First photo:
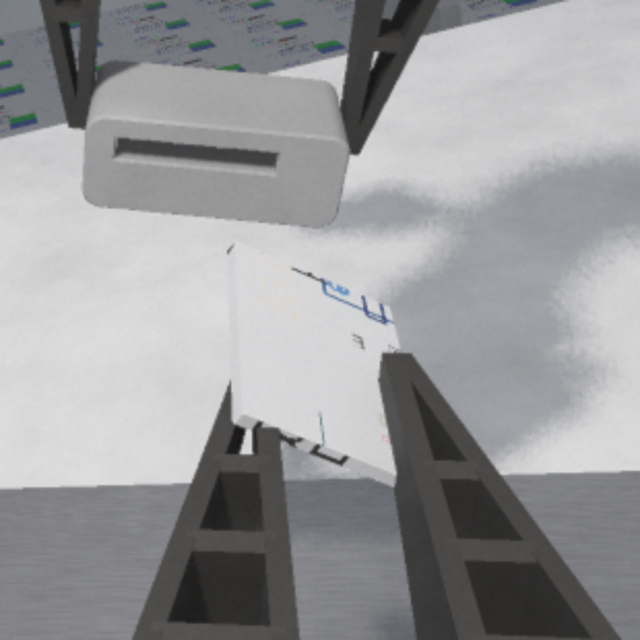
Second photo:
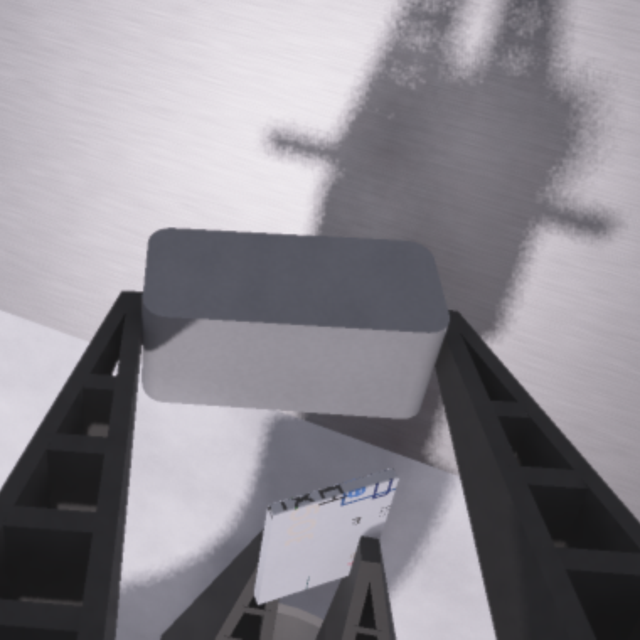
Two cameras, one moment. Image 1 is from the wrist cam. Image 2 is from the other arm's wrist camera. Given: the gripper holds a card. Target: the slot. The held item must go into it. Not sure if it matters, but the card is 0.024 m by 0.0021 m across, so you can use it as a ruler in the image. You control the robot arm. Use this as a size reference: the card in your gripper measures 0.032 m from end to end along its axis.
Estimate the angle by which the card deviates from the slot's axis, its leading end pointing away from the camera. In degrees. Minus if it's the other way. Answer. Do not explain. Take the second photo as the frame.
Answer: +1

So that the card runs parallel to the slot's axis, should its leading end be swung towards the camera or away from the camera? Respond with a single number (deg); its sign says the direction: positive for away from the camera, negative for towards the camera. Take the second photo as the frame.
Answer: -1

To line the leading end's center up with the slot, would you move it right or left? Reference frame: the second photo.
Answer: Left

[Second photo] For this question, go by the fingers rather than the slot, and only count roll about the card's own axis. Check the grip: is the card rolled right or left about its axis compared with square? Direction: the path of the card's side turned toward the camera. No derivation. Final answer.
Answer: Right

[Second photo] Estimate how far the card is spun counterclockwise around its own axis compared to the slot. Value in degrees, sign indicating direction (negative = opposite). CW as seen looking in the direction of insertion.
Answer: -21
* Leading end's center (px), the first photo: [309, 278]
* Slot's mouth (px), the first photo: [196, 156]
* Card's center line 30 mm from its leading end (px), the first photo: [332, 443]
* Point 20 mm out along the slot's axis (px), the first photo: [194, 229]
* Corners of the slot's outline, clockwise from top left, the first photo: [116, 138], [278, 154], [275, 174], [115, 158]
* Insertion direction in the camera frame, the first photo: [0.05, -0.51, 0.86]
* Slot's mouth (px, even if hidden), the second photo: [258, 378]
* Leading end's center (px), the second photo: [334, 490]
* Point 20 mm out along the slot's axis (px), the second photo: [248, 452]
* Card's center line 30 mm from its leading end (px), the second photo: [314, 576]
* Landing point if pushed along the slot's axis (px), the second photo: [361, 387]
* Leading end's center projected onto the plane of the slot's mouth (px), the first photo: [294, 164]
